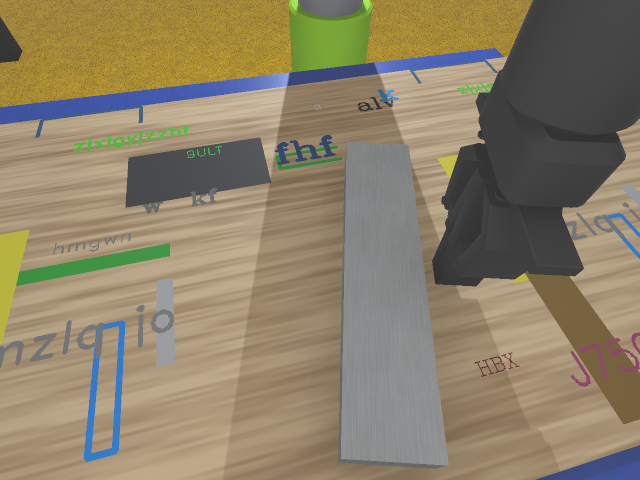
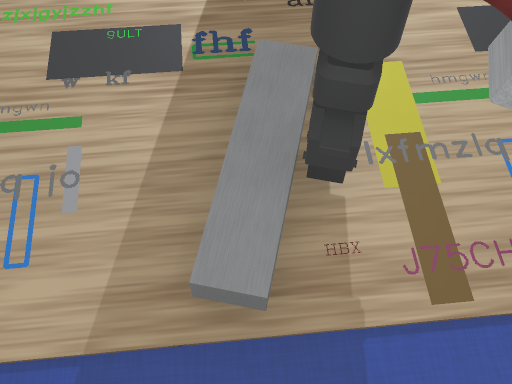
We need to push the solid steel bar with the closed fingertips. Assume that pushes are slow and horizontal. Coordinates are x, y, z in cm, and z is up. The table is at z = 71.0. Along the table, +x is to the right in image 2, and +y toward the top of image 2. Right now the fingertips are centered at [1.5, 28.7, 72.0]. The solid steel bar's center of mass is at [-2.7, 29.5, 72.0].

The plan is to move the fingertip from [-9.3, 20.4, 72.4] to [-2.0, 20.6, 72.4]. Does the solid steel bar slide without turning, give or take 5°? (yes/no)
no
